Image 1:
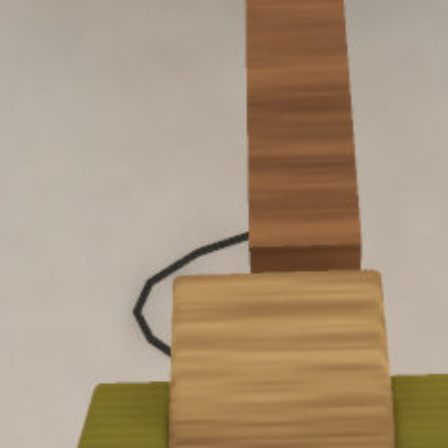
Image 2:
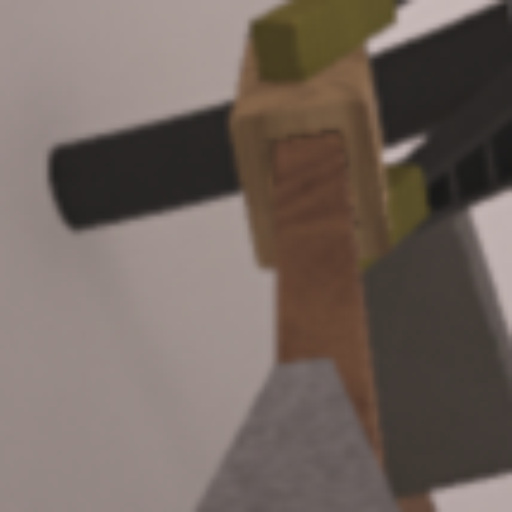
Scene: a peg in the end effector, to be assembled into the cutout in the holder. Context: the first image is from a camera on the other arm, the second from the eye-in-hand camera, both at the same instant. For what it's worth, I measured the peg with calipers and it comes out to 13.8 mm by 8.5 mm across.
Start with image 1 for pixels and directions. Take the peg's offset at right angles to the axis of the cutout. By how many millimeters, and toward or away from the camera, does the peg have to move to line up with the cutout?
1 mm away from the camera.
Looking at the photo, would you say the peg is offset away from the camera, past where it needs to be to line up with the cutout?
No
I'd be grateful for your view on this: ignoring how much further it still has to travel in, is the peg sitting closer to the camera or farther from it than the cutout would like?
closer
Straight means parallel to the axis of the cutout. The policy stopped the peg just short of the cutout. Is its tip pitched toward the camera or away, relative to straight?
Its tip is pitched away from the camera.
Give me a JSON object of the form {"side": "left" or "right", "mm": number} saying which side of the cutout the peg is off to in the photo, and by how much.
{"side": "right", "mm": 4}
